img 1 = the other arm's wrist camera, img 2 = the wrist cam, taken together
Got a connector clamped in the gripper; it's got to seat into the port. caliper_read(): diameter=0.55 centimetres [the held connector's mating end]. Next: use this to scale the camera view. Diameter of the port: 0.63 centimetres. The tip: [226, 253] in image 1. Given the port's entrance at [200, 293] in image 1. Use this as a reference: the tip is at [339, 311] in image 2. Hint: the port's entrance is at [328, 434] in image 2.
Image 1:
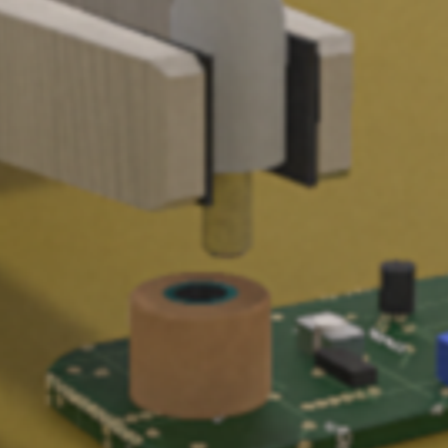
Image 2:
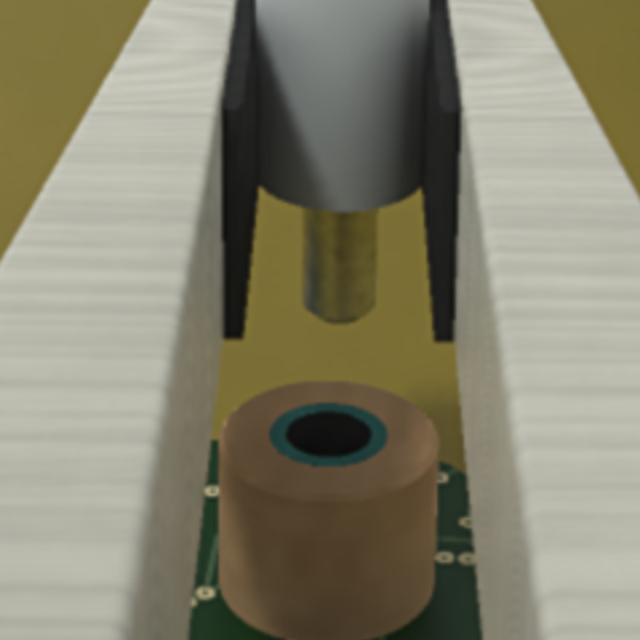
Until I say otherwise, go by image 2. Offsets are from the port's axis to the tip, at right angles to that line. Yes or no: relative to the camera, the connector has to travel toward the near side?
Yes
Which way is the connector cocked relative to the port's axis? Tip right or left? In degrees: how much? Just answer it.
0°
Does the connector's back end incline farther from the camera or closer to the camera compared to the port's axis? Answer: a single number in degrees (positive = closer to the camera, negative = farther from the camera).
0
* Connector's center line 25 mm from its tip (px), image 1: [228, 31]
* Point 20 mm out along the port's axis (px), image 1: [200, 122]
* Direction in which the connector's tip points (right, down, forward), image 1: [-0.04, 0.96, 0.28]
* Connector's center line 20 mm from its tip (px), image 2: [341, 58]
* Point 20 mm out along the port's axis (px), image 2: [332, 180]
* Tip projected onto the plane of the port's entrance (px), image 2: [337, 390]
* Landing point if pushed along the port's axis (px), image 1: [226, 309]
